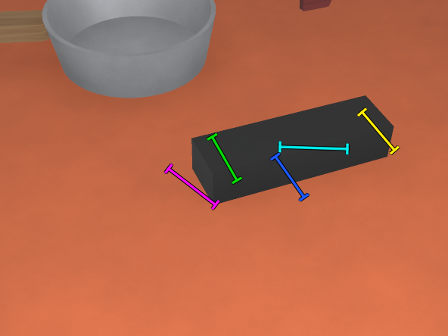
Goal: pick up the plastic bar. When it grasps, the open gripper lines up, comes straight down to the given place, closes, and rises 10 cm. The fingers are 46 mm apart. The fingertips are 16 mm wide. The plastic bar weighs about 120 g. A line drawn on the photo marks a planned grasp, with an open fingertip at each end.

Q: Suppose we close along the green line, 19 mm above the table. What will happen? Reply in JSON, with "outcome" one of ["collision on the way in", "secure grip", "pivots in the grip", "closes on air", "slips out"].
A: {"outcome": "secure grip"}
